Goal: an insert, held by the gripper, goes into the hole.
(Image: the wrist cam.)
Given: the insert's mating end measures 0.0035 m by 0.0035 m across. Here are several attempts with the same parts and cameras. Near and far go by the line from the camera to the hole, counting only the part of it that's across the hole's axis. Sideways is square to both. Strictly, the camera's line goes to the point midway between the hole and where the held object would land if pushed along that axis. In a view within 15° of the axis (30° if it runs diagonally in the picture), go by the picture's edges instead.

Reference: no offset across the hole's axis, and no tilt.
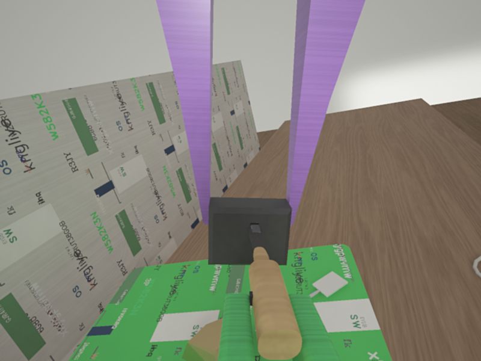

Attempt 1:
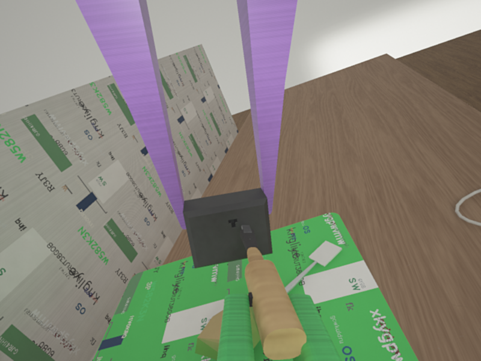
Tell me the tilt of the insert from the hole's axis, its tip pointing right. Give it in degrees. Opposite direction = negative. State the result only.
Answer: 0.0

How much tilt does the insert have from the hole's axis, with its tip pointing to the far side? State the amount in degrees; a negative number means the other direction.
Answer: 2.5

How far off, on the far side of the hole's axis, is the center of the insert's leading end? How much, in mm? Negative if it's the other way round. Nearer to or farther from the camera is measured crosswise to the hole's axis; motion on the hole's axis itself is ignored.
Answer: 3.8
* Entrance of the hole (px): [233, 223]
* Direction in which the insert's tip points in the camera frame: [-0.13, -0.27, 0.95]

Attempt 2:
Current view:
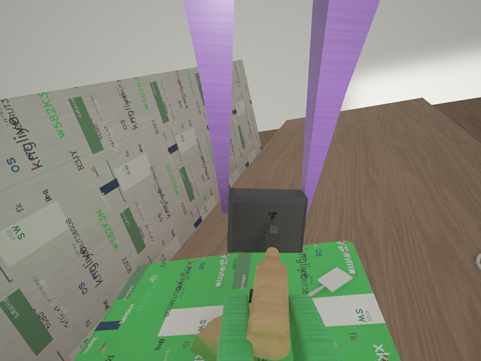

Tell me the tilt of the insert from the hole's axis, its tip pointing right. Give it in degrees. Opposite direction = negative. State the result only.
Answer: 9.6

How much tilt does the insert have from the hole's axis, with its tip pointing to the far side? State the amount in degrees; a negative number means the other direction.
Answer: 3.9

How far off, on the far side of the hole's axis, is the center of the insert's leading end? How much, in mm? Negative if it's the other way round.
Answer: 2.3
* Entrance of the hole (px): [272, 215]
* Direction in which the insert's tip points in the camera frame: [0.14, -0.27, 0.95]

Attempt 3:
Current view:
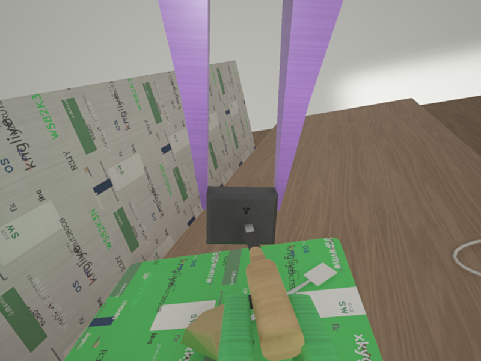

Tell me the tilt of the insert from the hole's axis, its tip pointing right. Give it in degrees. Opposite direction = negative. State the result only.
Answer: -2.1

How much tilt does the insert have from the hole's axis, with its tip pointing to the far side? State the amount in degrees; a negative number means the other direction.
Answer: -0.7

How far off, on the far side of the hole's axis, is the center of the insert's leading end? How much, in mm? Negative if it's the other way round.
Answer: -1.1
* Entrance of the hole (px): [246, 210]
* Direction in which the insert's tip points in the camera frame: [-0.10, -0.27, 0.96]

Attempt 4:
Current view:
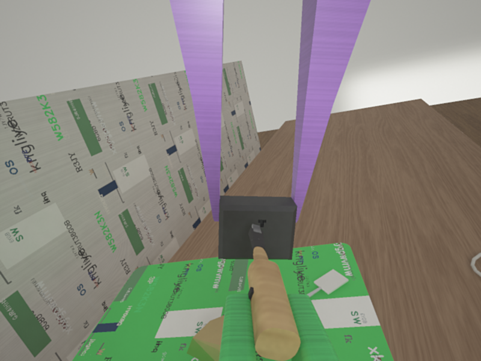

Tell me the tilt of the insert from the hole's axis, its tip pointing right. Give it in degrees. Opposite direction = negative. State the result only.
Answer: 0.5

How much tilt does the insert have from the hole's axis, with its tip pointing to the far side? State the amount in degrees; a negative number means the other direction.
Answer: 0.2

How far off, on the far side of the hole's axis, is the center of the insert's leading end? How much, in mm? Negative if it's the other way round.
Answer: -3.0
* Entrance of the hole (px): [262, 223]
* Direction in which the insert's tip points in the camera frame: [-0.04, -0.27, 0.96]

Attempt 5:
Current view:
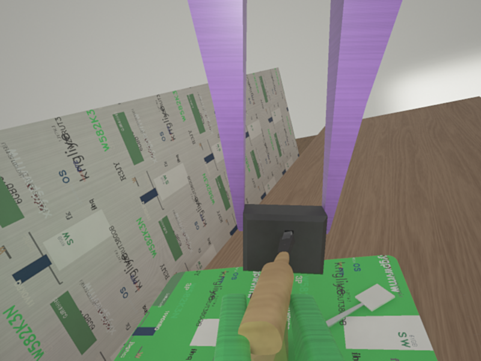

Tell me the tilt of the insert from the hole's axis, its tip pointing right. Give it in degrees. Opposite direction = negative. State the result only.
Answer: 10.1

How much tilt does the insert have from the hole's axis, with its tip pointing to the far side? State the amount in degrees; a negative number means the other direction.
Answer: 4.3

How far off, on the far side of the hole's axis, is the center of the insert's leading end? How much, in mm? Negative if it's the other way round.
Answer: 0.0
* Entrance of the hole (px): [288, 234]
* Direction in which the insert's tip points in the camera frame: [0.27, -0.20, 0.94]

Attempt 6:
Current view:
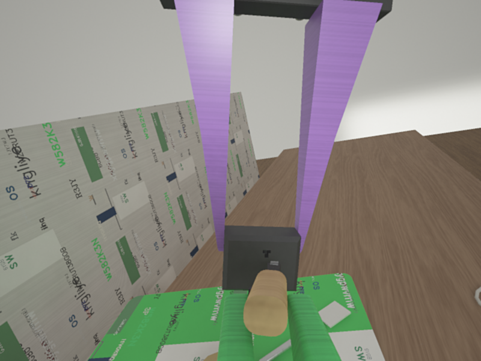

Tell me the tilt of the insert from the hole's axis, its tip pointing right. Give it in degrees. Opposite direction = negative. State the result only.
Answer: 5.8

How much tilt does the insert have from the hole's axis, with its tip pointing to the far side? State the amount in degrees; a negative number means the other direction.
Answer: 19.4

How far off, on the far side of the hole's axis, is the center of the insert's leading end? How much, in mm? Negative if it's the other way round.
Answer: 1.7
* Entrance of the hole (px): [266, 254]
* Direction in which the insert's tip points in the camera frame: [0.15, 0.11, 0.98]

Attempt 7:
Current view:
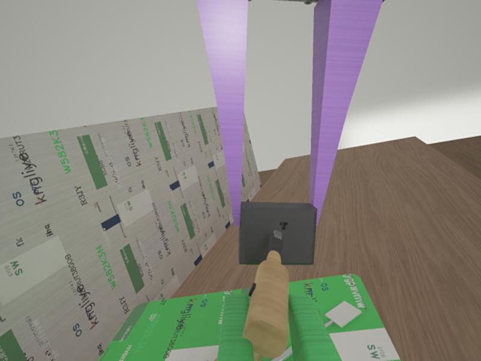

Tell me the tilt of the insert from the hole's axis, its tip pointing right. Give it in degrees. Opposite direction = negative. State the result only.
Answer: 12.7

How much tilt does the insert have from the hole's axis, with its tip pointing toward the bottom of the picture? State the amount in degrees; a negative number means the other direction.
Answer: -4.6

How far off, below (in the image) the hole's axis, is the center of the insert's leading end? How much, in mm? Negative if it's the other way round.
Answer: 0.5
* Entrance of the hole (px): [283, 226]
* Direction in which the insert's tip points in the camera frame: [0.17, -0.21, 0.96]
